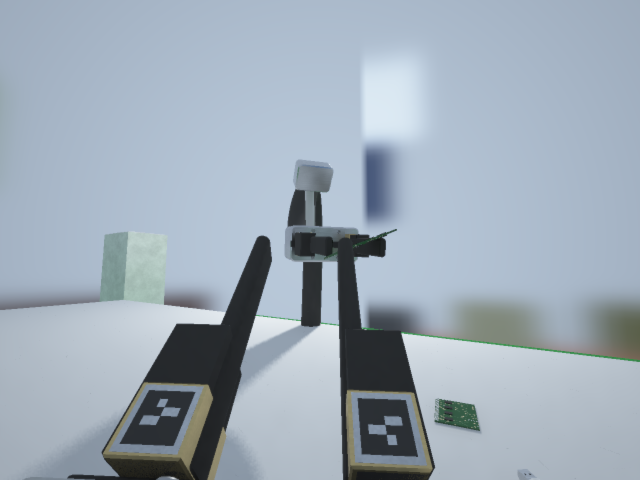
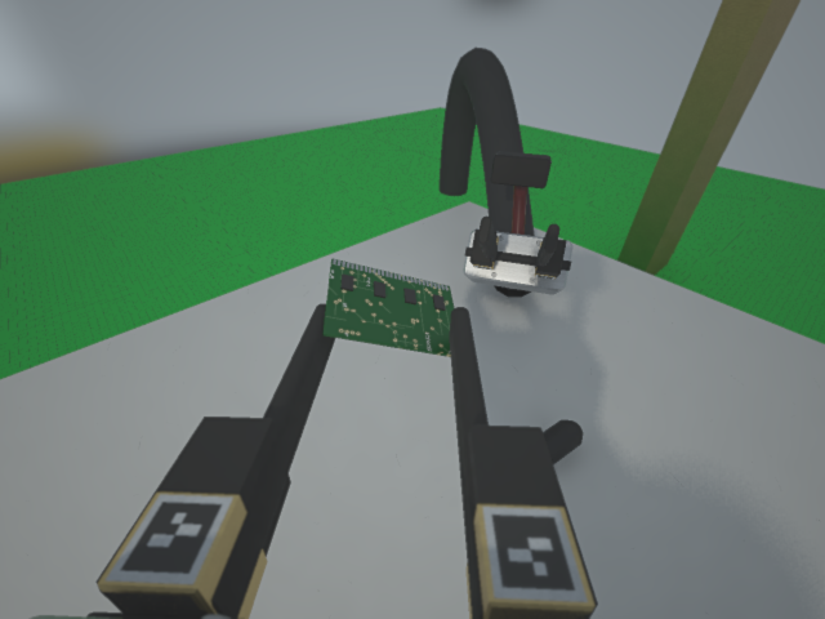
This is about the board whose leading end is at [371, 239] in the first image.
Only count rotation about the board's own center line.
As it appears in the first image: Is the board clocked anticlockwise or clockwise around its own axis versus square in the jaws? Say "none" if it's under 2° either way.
anticlockwise
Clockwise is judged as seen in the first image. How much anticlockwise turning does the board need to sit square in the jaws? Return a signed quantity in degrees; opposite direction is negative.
-21
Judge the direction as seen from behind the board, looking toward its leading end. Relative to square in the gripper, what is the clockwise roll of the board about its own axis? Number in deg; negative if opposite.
+21
